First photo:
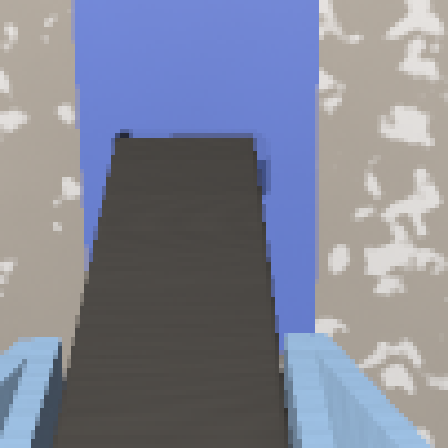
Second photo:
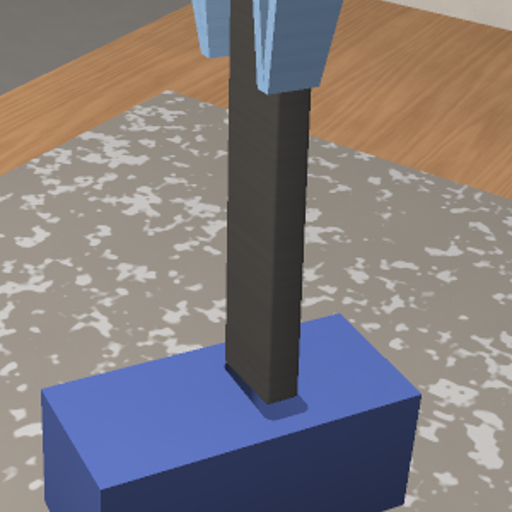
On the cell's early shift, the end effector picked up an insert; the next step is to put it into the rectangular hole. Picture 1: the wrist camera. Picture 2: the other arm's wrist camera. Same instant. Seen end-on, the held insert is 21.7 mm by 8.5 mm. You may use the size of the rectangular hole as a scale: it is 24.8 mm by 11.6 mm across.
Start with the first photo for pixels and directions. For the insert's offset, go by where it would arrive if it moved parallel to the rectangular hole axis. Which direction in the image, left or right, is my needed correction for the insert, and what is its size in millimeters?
Right, 1.0 mm

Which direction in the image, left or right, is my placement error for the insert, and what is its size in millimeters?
Left, 1.0 mm

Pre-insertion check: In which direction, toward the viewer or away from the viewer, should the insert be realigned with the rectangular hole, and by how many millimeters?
Away from the viewer, 1.6 mm

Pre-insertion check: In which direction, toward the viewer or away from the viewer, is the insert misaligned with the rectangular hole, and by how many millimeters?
Toward the viewer, 1.6 mm

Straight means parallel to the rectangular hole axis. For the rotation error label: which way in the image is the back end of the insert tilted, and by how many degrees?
Right, 5°

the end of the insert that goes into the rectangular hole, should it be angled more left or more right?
right
